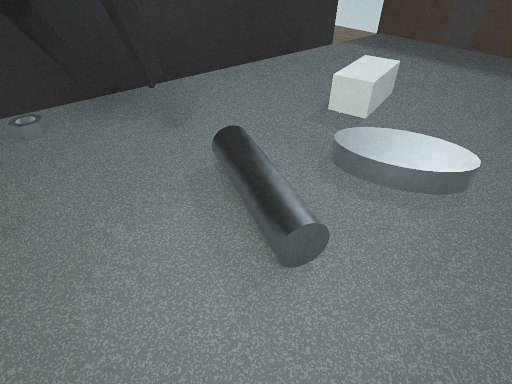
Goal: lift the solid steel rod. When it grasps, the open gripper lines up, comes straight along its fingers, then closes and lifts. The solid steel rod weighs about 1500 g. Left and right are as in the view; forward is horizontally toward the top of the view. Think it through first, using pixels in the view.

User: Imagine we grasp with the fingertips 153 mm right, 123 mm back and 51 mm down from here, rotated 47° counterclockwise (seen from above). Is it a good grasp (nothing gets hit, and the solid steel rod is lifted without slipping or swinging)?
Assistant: Open fingertips: (235, 222) and (336, 189)
Their height above the table: 37 mm
Way in: clear.
The fingers overlap it by 8 mm from their tips.
They meet a corner or a slope.
That's too steep for friction to hold.
Answer: No.
